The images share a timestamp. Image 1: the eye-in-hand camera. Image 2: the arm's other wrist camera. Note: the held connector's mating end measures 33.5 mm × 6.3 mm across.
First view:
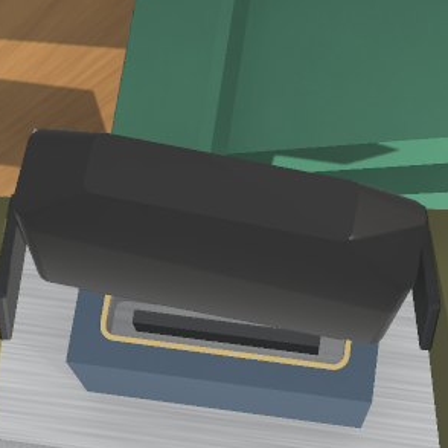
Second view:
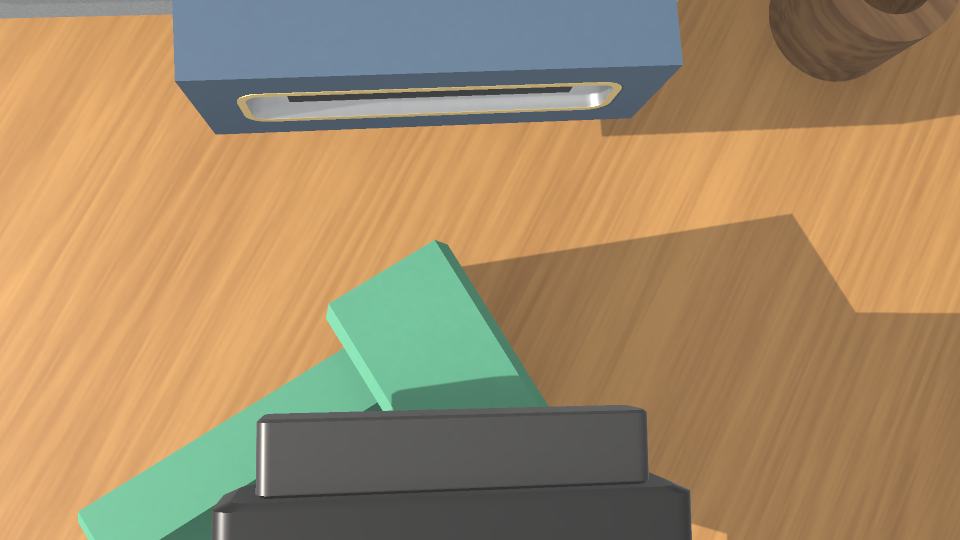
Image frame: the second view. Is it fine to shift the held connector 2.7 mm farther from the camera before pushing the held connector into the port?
No. Swing the held connector's back end 3.3° right, pivoting on its leading end. Roll it 2.7° counterclockwise, as seen from its back end. Then make that move, and push it straight in.

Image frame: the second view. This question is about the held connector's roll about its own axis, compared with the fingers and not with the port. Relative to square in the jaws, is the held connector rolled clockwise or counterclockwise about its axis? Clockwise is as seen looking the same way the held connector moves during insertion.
clockwise
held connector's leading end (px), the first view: (215, 290)
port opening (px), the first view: (226, 326)
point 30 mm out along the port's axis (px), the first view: (218, 265)
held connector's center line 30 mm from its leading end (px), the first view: (221, 200)
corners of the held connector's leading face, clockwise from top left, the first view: (82, 238), (358, 292), (349, 342), (71, 288)
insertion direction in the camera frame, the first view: [0.01, 0.26, 0.97]
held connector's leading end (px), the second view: (455, 411)
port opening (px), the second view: (433, 102)
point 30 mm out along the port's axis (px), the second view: (454, 423)
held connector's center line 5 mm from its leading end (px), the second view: (456, 469)
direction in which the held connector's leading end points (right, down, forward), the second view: [-0.01, -1.00, 0.08]
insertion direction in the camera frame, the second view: [-0.07, -0.99, 0.11]
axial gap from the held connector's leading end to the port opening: 28.8 mm
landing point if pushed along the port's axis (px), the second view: (434, 93)
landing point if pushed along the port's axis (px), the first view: (223, 345)

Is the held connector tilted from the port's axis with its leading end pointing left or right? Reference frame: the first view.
left

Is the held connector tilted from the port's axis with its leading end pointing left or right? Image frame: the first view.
left
